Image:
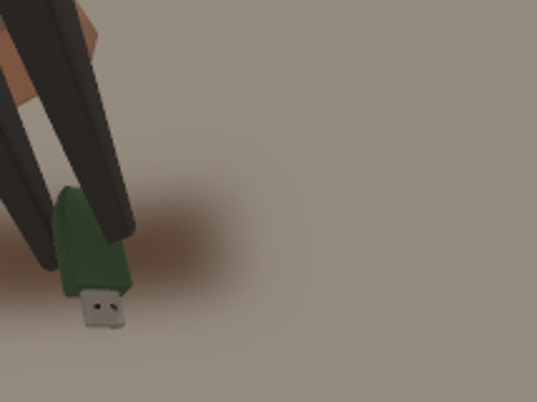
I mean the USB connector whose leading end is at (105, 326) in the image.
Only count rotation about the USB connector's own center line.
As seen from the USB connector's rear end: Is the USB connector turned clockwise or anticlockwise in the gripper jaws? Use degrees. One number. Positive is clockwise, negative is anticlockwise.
30

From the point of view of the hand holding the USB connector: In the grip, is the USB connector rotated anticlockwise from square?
No
